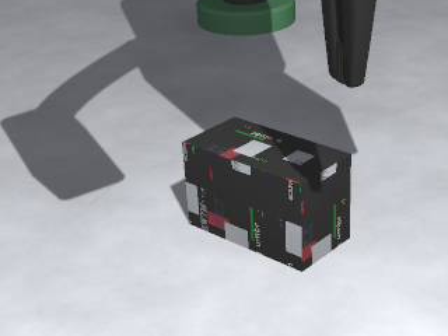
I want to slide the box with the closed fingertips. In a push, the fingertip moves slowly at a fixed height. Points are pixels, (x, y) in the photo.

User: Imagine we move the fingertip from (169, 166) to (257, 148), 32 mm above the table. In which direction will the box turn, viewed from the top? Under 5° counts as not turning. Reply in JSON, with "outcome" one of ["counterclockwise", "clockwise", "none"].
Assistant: {"outcome": "clockwise"}
